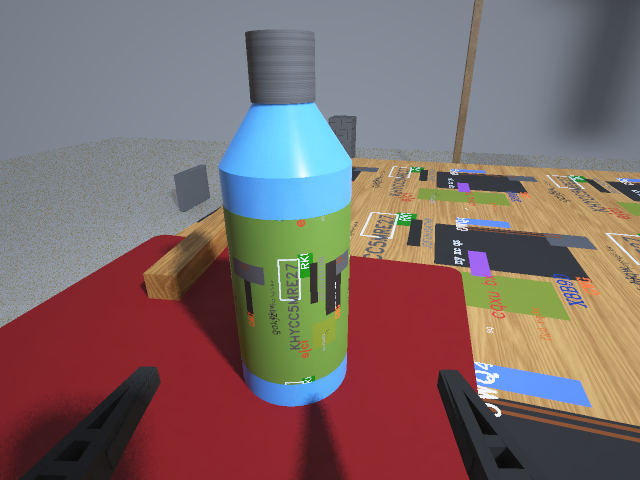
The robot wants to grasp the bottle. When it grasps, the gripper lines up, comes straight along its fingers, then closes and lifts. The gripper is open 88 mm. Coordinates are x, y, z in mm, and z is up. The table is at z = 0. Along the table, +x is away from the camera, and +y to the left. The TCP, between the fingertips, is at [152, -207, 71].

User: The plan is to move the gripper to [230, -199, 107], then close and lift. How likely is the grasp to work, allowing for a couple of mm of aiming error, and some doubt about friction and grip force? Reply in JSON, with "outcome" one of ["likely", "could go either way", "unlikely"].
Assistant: {"outcome": "likely"}
